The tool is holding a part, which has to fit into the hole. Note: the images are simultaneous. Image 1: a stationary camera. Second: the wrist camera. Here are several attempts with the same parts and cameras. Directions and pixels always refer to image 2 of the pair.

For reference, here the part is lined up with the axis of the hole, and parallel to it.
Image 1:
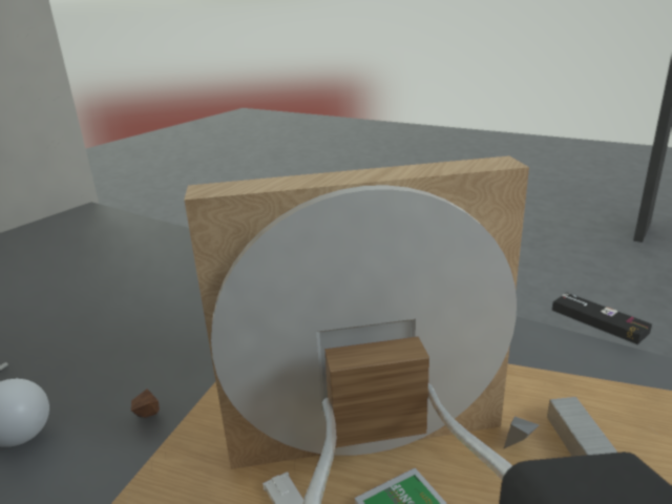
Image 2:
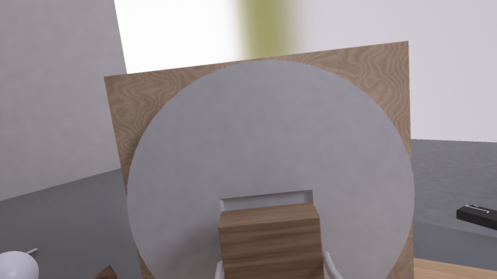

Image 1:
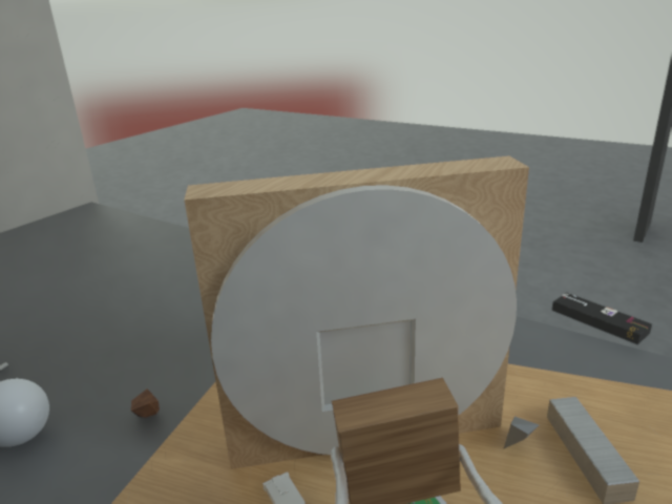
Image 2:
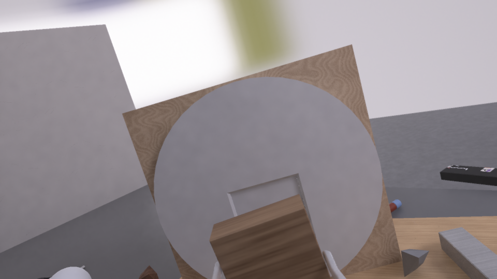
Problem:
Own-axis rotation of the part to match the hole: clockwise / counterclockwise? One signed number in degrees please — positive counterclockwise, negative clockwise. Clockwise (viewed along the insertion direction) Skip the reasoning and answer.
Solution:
-5
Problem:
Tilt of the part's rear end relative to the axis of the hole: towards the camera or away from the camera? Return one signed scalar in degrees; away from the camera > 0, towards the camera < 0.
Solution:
0
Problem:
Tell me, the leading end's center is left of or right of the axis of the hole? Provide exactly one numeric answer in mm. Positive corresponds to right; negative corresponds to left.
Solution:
-3.2
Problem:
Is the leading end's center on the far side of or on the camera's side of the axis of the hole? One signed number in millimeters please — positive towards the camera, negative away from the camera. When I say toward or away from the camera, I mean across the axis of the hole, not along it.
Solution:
8.8
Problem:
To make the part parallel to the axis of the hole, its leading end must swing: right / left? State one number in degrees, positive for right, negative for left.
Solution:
0
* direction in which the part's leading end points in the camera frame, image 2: [0.01, -0.18, 0.98]
